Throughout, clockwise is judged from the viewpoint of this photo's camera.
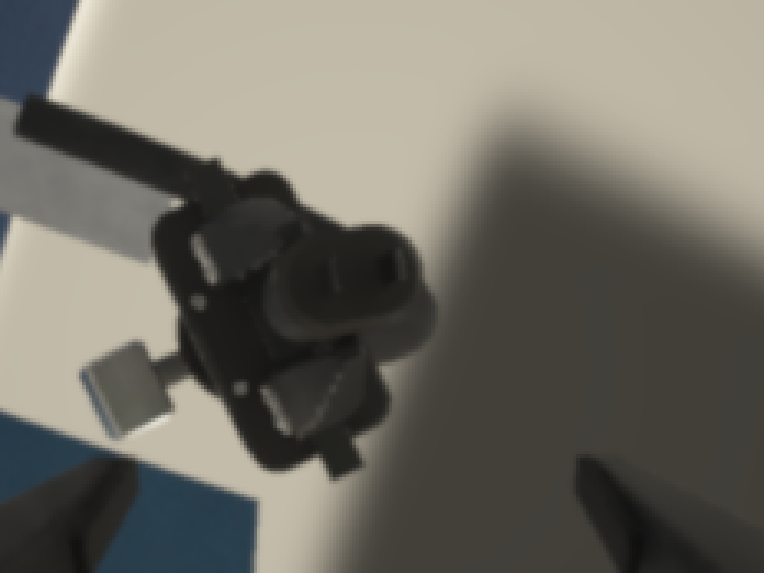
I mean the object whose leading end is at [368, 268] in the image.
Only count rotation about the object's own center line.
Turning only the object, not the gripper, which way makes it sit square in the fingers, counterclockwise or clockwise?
Counterclockwise

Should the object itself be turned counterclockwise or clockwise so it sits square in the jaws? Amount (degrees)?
Counterclockwise, 15.4 degrees
